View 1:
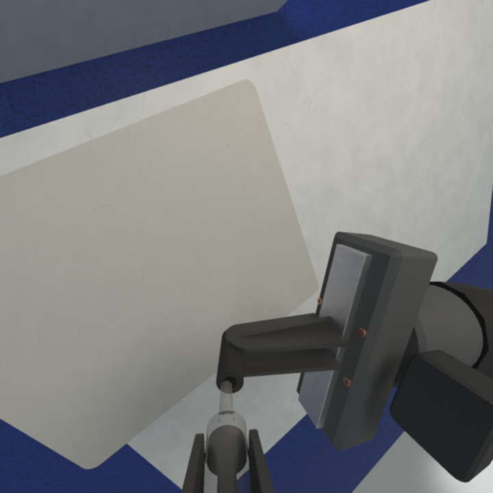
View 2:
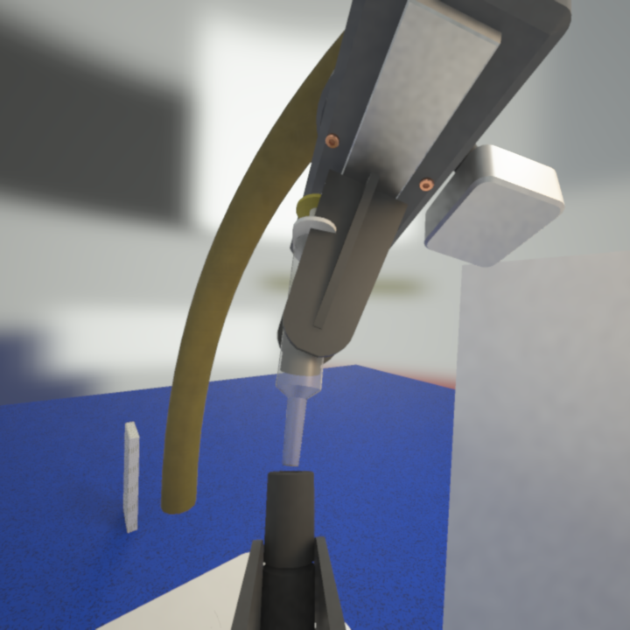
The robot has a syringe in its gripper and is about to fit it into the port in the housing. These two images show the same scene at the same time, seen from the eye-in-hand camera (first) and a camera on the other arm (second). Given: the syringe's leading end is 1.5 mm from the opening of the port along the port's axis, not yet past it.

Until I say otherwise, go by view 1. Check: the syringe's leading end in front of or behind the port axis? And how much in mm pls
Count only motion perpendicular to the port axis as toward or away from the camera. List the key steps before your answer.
View 1: tip at (226, 385), port at (229, 382)
View 2: tip at (290, 465), port at (291, 471)
Let g be the gap along the axis, d the offset away from view 1's camera, and s the offset to the right in view 1
s ≈ -1.6 mm
In view 1 it looks 1.1 mm out along the axis: 0.68 g + 0.73 d + 0.01 s = 1.1
In view 2 it looks 1.6 mm out along the axis: 1.0 g - 0.05 s = 1.6
Solving: g = 1.5 mm, d = 0.1 mm
=> behind, 0.1 mm

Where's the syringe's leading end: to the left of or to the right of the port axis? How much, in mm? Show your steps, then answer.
Tip at (226, 385), port at (229, 382)
Gap along the axis ≈ 1.5 mm
Pushed straight in, it lands at (226, 382)
Its miss has a component of 3.5 px to the left
Scale that way ≈ 2.21 px/mm
Offset = 3.5 / 2.21 = 1.6 mm
=> left, 1.6 mm

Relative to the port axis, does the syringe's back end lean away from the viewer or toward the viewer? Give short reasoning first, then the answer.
If it were straight, the syringe would be seen about 43° from end-on
It's seen about 38° from end-on
Its back end leans 43 - 38 = 5° toward the viewer, so its tip points away from the viewer
=> toward

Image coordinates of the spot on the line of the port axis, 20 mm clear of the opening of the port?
(227, 424)

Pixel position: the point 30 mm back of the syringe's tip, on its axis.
(226, 452)

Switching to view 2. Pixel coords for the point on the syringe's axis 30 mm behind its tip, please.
(301, 360)

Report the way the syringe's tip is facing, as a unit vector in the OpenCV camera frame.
[-0.09, 0.93, -0.37]

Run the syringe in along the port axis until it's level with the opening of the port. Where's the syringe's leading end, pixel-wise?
(290, 471)
